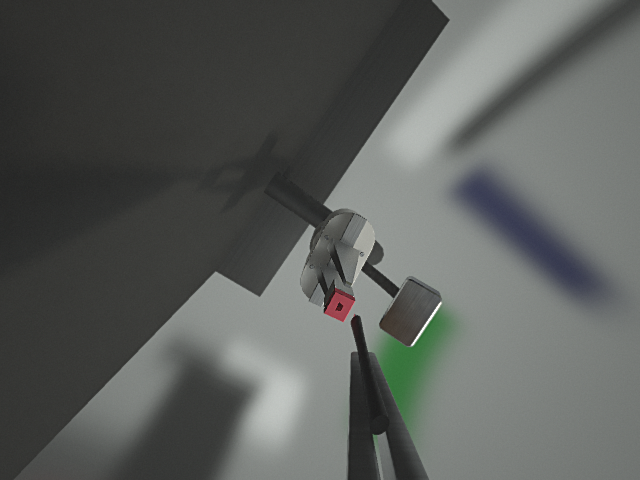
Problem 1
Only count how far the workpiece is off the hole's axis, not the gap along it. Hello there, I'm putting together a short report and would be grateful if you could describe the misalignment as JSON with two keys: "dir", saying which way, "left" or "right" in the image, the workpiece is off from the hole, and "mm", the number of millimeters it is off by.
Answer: {"dir": "right", "mm": 7.8}
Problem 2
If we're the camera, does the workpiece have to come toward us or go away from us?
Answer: toward us
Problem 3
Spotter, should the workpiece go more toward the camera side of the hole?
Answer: Yes
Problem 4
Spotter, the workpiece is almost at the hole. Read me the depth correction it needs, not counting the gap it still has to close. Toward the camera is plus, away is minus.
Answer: +4.8 mm
